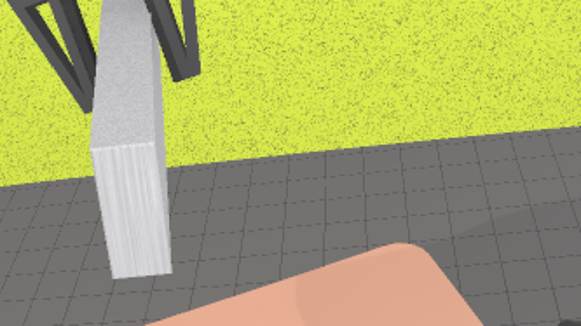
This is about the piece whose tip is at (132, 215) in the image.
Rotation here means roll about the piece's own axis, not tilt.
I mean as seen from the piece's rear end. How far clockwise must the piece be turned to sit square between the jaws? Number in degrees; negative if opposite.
15

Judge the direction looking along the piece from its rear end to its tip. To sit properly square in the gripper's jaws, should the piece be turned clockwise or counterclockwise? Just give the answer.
Clockwise

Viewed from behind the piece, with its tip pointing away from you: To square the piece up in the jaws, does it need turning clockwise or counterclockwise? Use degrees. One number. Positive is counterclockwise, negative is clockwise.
-15
